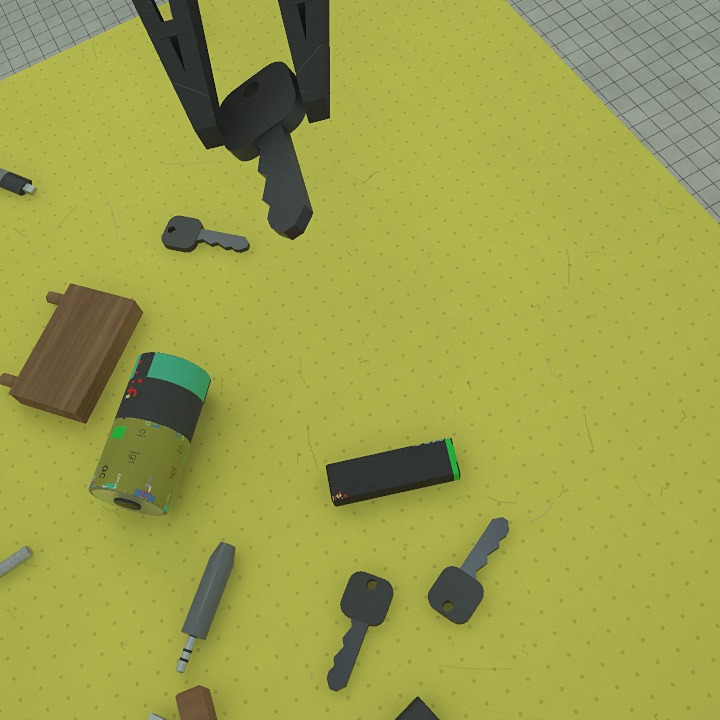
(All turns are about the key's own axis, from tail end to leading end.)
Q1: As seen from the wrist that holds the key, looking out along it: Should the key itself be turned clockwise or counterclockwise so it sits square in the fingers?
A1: Counterclockwise
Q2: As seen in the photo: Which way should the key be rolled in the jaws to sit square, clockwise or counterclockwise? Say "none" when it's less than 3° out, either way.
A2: Clockwise
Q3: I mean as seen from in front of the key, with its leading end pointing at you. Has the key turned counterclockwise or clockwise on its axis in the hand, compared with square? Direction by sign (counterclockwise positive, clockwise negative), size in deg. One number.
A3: 22.7
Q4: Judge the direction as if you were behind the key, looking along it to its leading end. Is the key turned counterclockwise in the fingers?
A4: No
